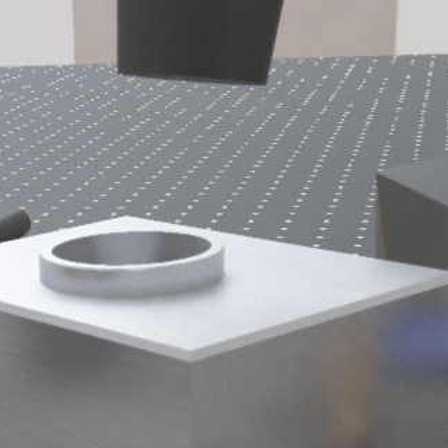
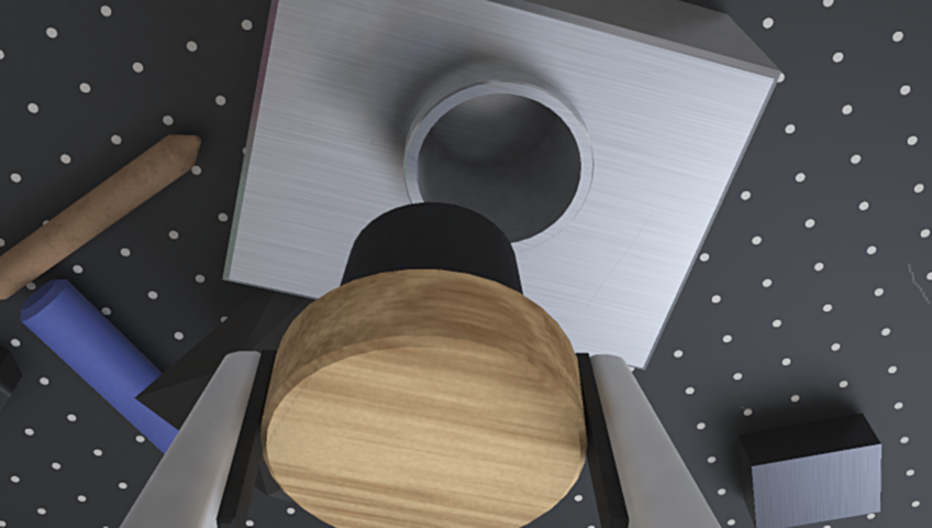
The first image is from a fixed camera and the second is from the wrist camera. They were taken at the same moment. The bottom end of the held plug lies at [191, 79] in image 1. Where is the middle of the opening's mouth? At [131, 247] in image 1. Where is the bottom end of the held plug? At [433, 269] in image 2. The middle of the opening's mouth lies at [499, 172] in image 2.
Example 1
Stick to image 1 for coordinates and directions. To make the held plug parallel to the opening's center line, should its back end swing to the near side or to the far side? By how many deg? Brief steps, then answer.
If it were straight, the held plug would be seen about 84° from end-on
It's seen about 92° from end-on
Its back end leans 92 - 84 = 8° to the far side, so its leading end points to the near side
Final answer: Near side, 8 degrees
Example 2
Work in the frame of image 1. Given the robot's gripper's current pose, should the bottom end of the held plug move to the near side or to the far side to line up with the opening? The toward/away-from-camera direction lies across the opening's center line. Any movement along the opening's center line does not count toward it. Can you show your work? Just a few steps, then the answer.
Image 1: leading end at [191, 79], opening at [131, 247]
Image 2: leading end at [433, 269], opening at [499, 172]
Let g be the gap along the axis, d the offset away from image 1's camera, and s the offset to the right in image 1
s ≈ 12.6 mm
In image 1 it looks 31.2 mm out along the axis: 0.98 g + 0.21 d = 31.2
In image 2 it looks 14.7 mm out along the axis: 0.42 g + 0.83 d + 0.36 s = 14.7
Solving: g = 32.8 mm, d = -4.3 mm
Final answer: Far side
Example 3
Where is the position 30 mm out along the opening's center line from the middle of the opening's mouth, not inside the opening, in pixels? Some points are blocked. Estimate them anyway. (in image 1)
[126, 95]
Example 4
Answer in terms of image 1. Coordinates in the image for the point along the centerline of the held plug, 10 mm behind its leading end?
[197, 24]
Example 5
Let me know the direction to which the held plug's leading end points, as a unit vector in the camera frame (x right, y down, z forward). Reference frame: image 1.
[-0.08, 0.96, 0.26]
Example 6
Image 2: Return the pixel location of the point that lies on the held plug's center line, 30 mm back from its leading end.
[426, 403]
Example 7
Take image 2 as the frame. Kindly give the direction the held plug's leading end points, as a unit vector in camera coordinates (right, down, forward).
[0.01, -0.65, 0.76]
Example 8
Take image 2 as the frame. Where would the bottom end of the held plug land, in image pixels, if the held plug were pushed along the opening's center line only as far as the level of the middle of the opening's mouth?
[433, 185]
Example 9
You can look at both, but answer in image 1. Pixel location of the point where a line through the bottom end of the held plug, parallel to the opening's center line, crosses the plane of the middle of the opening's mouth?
[193, 249]
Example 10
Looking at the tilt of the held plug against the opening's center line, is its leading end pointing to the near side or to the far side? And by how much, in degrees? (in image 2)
Near side, 10 degrees
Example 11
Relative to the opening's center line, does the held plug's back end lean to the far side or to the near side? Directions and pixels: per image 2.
Far side
